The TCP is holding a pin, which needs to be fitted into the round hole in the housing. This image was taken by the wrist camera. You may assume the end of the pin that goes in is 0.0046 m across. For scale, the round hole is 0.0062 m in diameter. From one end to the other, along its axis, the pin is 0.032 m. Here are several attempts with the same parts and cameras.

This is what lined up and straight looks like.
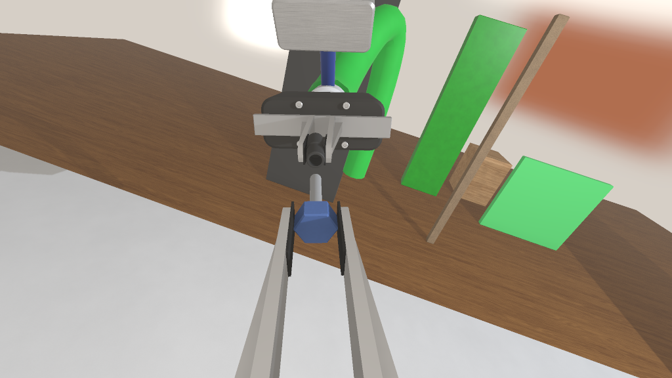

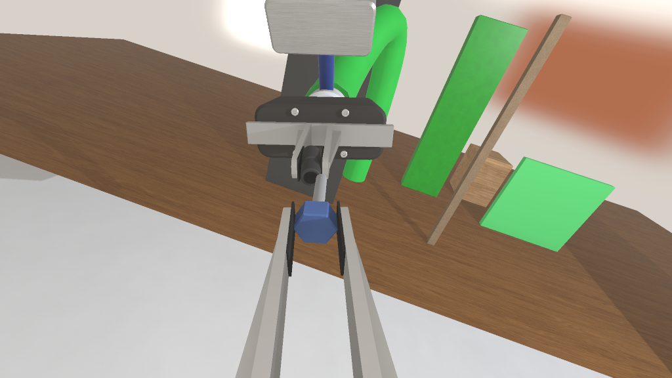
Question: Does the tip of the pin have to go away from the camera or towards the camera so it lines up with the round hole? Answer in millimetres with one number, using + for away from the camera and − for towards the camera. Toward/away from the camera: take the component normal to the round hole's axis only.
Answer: 0

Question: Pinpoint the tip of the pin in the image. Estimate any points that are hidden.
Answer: [321, 177]

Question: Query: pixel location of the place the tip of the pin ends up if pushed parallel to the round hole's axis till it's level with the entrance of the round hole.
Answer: [321, 177]

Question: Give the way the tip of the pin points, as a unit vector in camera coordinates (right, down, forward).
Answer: [0.04, -0.57, 0.82]

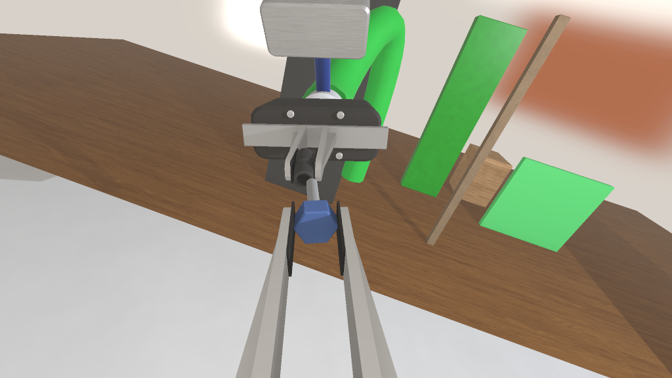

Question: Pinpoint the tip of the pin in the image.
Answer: [311, 182]

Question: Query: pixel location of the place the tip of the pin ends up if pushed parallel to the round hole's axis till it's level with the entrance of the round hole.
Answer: [311, 180]

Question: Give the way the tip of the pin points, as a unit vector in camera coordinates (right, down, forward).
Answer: [-0.11, -0.49, 0.86]

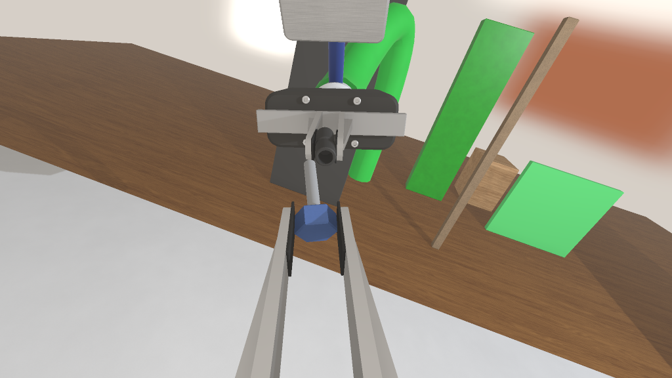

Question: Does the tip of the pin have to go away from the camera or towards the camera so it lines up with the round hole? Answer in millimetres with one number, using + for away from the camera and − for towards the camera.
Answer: -1

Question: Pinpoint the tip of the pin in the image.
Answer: [309, 162]

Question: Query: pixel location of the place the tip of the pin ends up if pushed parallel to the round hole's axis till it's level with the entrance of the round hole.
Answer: [309, 159]

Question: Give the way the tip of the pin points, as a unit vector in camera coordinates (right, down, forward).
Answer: [-0.12, -0.79, 0.59]

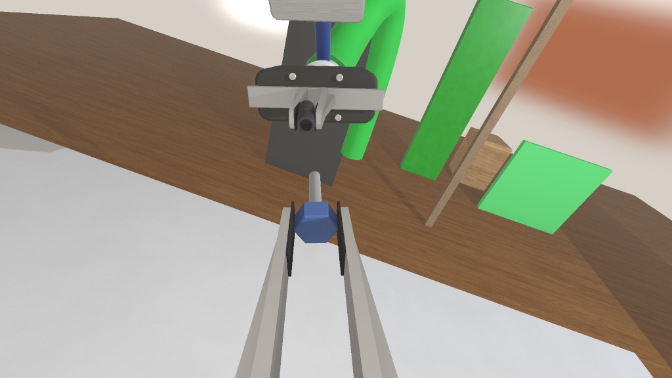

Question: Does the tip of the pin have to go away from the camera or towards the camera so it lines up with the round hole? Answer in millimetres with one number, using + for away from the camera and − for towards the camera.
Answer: -9

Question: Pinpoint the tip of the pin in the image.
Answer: [314, 175]

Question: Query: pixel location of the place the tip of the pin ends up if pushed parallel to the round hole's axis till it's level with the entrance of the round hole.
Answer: [314, 141]

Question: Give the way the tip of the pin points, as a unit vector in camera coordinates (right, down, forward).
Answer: [-0.06, -0.61, 0.79]

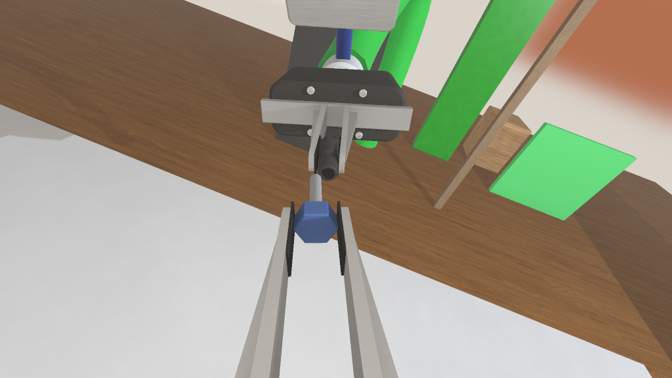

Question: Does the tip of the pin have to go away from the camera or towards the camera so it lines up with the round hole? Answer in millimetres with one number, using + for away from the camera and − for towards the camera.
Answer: 0

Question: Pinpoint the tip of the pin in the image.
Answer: [315, 177]

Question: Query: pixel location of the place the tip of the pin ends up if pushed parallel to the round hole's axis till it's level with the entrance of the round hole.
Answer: [315, 174]

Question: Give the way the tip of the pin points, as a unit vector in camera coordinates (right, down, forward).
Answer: [-0.05, -0.57, 0.82]

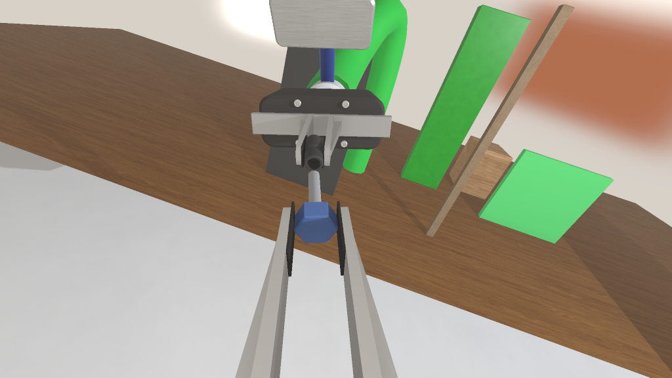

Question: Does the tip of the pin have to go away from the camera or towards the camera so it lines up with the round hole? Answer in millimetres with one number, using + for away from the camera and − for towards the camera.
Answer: 3

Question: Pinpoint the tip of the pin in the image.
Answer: [313, 174]

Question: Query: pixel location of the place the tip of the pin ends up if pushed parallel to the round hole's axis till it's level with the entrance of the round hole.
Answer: [313, 159]

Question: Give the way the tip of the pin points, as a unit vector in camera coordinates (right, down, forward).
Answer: [-0.07, -0.62, 0.78]

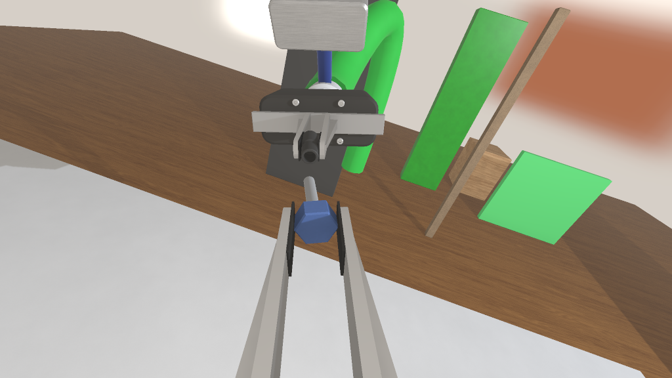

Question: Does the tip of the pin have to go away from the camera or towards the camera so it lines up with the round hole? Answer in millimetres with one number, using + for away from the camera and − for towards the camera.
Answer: 2

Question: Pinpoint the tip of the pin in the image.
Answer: [308, 180]

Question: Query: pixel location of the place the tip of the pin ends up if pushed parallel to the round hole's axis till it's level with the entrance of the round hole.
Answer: [309, 153]

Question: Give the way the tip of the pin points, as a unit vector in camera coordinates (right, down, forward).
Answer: [-0.15, -0.52, 0.84]
